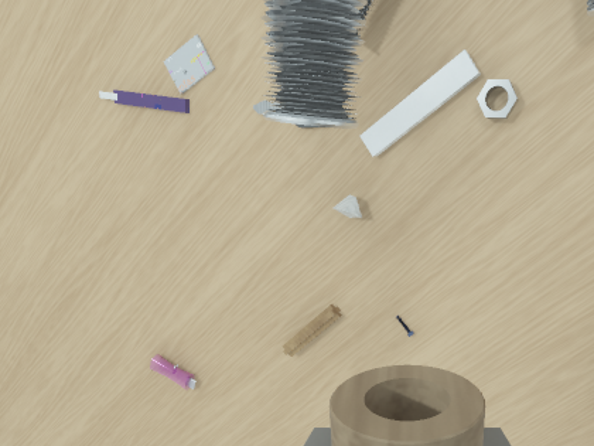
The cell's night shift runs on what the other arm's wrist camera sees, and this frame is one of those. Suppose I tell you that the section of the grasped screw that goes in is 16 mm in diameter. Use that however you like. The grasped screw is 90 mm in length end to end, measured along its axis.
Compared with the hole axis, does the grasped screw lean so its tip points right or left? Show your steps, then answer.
Tip at (311, 124)
10 mm back along its center line: (313, 55)
If it were straight, that would be at (307, 54)
The difference has a component of 6.4 px right
At about 6.49 px/mm, that's 6.4 / 6.49 = 1.0 mm
Its rear end leans asin(1.0 / 10) = 6° that way, so its tip points left
Final answer: Left
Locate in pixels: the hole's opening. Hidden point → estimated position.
(407, 397)
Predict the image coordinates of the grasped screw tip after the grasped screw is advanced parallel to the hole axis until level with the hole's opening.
(329, 399)
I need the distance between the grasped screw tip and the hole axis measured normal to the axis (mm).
15.6 mm
